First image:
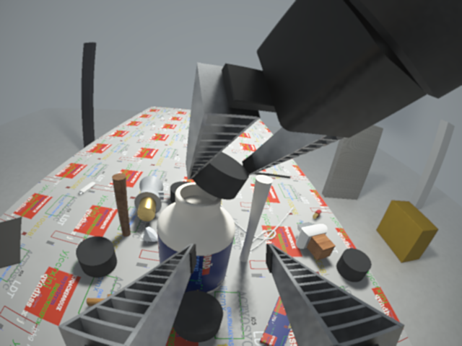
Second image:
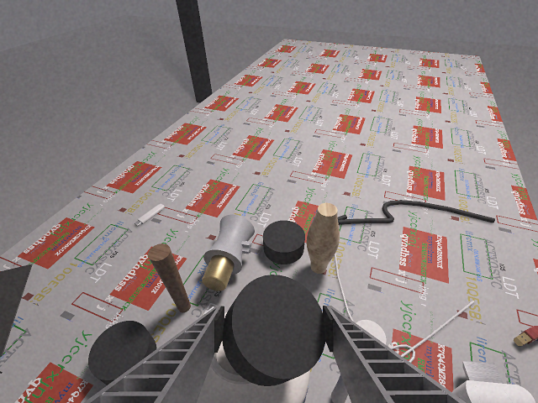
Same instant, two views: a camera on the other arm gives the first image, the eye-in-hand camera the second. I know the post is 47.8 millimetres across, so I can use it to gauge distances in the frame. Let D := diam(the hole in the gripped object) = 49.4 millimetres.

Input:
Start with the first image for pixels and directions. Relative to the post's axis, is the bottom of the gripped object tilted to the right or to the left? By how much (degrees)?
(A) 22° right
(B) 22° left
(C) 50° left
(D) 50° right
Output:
B
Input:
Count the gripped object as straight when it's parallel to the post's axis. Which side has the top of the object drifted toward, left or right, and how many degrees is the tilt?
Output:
Right, 22°
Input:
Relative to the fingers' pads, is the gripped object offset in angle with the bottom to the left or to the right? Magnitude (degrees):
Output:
20° left
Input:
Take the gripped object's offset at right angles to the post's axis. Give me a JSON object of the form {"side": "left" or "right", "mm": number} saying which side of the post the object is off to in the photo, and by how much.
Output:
{"side": "right", "mm": 14}
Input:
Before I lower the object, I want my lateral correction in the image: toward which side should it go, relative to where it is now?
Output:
The left.
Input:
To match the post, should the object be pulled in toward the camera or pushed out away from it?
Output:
Pulled in
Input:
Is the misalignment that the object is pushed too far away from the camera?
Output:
Yes
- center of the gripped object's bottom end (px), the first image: [213, 182]
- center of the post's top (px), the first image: [198, 193]
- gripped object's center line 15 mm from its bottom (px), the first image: [220, 170]
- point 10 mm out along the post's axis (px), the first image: [199, 184]
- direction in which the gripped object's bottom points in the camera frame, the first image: [-0.50, 0.79, 0.34]
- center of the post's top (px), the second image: [244, 341]
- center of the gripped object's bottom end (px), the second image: [266, 334]
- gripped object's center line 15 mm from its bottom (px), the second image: [274, 326]
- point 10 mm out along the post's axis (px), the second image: [242, 334]
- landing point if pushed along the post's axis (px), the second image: [266, 342]
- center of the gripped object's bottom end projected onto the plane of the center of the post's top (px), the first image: [212, 192]
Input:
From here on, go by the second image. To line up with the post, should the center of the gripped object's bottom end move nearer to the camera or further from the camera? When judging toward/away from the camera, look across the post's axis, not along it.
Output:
further
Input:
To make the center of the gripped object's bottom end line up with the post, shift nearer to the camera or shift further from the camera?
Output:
further
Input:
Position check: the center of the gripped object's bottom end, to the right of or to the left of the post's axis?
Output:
right
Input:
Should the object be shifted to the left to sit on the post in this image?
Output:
Yes
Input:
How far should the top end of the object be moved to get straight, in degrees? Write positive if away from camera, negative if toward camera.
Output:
+11°
